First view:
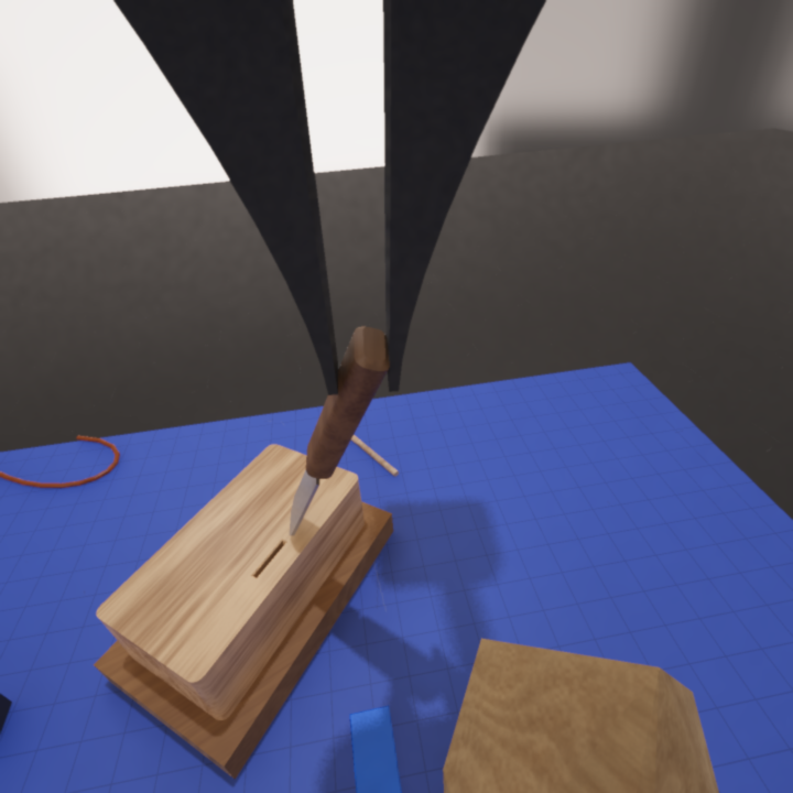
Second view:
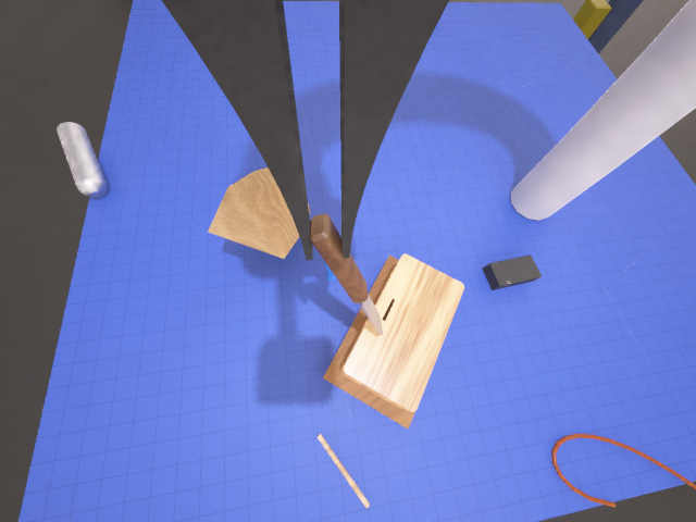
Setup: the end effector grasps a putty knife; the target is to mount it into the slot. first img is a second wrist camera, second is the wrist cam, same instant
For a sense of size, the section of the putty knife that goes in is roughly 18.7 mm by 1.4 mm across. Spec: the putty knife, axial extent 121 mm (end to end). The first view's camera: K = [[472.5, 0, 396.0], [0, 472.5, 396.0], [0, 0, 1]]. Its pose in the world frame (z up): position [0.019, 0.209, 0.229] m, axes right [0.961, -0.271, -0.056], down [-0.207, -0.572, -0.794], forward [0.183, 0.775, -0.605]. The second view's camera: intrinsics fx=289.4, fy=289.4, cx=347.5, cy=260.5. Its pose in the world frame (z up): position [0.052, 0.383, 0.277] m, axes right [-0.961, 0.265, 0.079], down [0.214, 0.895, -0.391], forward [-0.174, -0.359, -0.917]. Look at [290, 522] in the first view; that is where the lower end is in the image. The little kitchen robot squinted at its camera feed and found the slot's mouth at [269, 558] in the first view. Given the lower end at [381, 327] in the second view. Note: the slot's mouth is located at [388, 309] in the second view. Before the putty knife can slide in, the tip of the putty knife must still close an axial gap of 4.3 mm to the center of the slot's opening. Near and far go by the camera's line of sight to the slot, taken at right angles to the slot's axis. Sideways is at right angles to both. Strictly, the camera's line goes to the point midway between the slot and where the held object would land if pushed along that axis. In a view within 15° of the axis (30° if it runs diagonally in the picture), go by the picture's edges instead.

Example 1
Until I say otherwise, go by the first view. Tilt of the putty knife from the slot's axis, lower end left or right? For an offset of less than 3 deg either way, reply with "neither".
left

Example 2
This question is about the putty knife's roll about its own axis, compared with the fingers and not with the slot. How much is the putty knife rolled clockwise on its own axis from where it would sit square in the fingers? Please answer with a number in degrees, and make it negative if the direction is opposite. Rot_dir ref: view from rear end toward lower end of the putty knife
1

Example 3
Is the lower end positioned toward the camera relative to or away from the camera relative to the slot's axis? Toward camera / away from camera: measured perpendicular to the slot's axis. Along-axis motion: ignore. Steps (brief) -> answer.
The first view: lower end at [290, 522], slot at [269, 558]
The second view: lower end at [381, 327], slot at [388, 309]
Let g be the gap along the axis, d the offset away from the first view's camera, and s the offset to the right in the first view
s ≈ 13.2 mm
In the first view it looks 10.4 mm out along the axis: 0.61 g + 0.79 d - 0.04 s = 10.4
In the second view it looks 4.8 mm across the axis (right is positive): 0.93 d - 0.38 s = 4.8
Solving: g = 4.2 mm, d = 10.6 mm
Answer: away

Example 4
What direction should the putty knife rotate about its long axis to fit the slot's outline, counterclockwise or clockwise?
clockwise

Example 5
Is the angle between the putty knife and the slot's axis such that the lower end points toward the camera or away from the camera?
away

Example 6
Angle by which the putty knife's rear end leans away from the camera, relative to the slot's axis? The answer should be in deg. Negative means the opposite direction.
-22

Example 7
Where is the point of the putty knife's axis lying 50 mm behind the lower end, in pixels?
[315, 469]

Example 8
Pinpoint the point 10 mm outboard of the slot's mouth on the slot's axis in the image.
[264, 544]

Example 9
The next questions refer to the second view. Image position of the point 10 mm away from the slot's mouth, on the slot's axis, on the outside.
[391, 306]

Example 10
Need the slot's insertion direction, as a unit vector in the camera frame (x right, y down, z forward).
[-0.08, 0.39, 0.92]

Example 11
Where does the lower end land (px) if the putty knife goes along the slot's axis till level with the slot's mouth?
[380, 328]

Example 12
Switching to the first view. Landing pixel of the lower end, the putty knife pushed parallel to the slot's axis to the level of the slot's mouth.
[292, 528]
